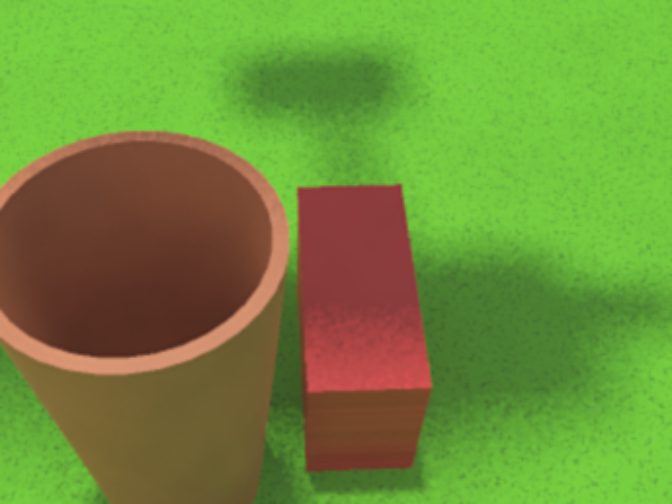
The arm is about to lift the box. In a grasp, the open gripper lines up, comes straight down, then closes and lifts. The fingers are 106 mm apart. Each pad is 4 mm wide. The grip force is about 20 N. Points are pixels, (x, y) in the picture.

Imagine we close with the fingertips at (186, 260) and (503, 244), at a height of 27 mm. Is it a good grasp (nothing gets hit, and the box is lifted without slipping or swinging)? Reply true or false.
true
